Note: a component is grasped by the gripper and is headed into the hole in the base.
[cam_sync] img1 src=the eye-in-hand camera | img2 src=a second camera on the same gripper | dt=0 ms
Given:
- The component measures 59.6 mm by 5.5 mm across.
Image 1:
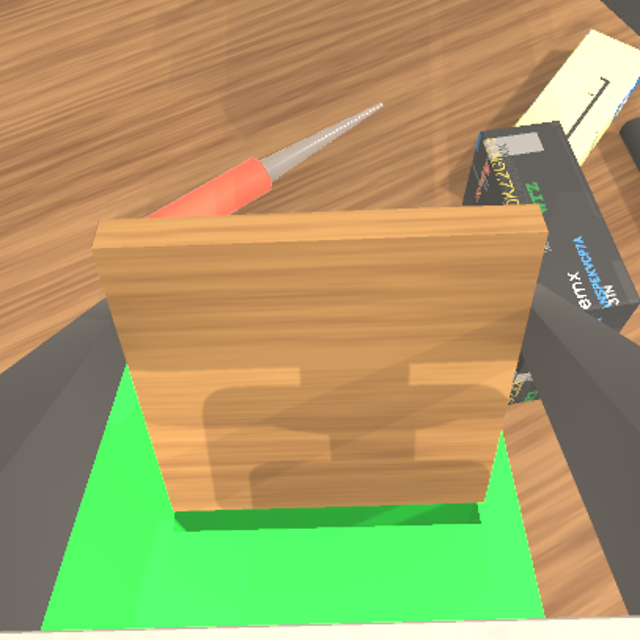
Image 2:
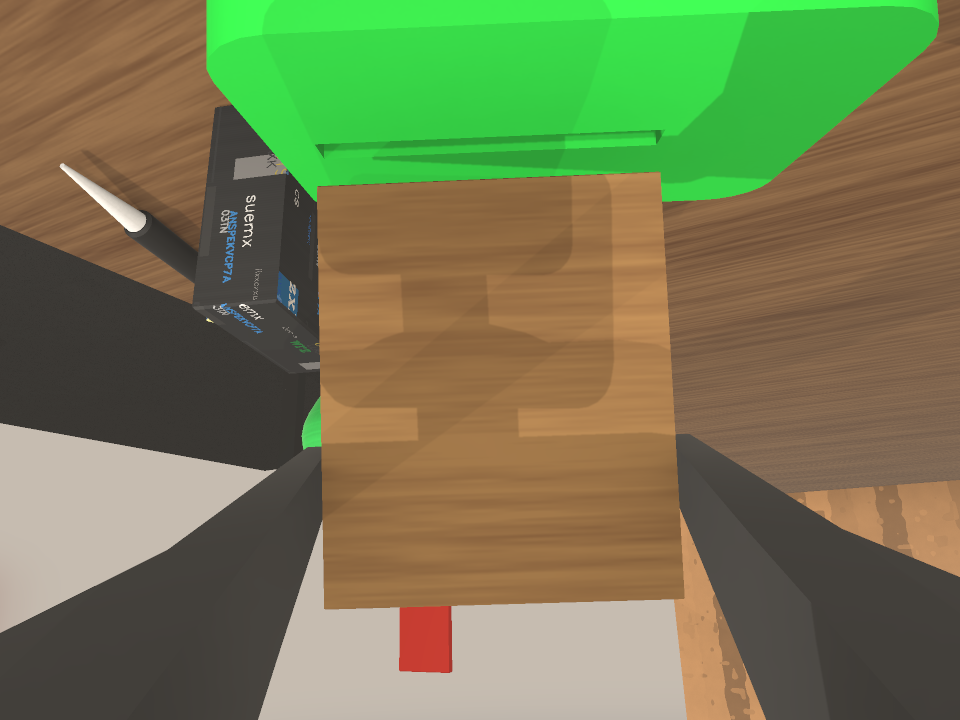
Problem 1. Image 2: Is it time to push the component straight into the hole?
Yes. It's lined up and straight, so guide it straight in.
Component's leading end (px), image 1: (327, 493)
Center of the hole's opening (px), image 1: (325, 511)
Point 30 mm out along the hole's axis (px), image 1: (322, 429)
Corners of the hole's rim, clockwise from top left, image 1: (176, 499), (475, 491), (481, 523), (172, 532)
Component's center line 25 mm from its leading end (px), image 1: (325, 422)
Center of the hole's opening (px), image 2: (489, 144)
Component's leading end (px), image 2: (487, 183)
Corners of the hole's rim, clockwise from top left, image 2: (314, 144), (665, 129), (656, 145), (324, 158)
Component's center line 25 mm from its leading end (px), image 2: (493, 323)
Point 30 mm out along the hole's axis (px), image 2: (495, 311)
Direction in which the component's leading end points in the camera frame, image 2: [-0.04, -1.00, 0.08]
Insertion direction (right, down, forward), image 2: [-0.03, -1.00, 0.08]
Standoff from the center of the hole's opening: 7 mm
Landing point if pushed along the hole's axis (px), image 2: (486, 144)
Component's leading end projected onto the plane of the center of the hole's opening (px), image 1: (328, 511)
